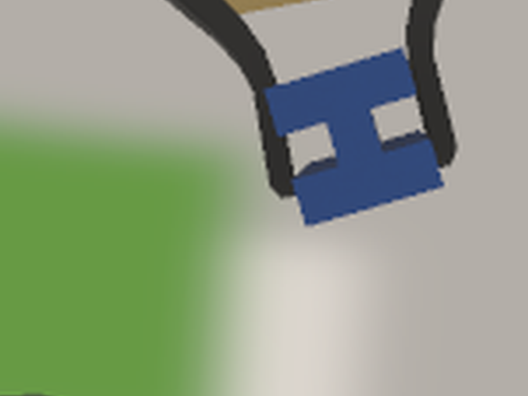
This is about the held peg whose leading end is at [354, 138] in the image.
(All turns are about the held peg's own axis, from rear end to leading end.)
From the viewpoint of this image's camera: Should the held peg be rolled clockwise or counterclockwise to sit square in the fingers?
Clockwise

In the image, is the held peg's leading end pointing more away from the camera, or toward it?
Toward
